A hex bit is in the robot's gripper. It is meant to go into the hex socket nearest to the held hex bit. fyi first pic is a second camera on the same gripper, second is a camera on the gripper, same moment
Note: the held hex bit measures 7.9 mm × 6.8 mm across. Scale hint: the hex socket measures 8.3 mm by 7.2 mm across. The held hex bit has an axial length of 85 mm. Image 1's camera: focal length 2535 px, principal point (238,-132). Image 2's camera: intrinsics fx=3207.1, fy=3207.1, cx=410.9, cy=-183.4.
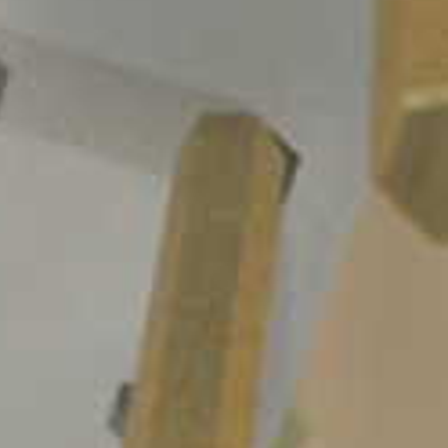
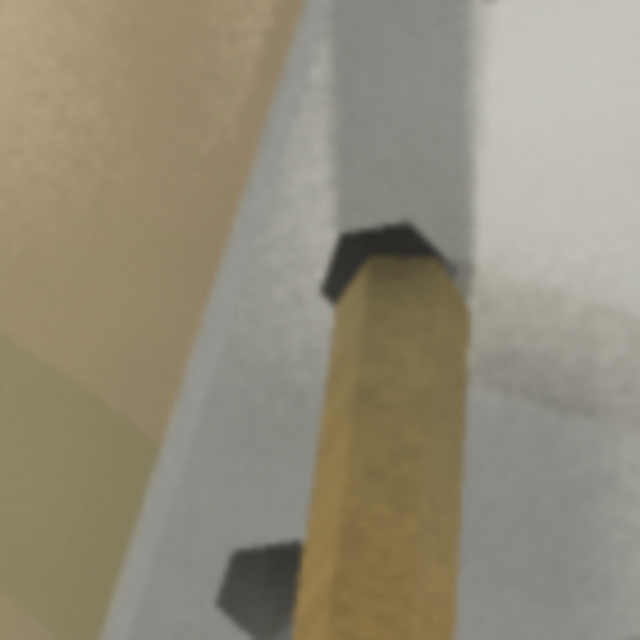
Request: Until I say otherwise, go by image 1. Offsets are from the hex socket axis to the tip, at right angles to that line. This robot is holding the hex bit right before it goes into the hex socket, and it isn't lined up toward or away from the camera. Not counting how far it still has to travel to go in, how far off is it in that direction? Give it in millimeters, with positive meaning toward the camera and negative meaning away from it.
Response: +1 mm
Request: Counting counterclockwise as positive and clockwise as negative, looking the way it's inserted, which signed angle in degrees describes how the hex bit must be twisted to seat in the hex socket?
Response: 14°
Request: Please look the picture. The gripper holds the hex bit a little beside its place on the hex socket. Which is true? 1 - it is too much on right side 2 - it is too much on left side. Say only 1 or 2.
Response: 2
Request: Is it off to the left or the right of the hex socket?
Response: left
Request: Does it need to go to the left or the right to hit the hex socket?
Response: right
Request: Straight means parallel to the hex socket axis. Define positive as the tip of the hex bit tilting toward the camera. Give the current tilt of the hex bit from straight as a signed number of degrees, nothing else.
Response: 2
